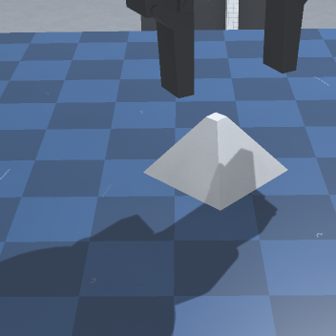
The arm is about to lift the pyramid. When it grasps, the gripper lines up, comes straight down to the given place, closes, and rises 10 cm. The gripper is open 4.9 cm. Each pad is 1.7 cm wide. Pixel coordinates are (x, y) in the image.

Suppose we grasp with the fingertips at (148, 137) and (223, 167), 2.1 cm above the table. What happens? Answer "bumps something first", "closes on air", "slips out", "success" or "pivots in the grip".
closes on air
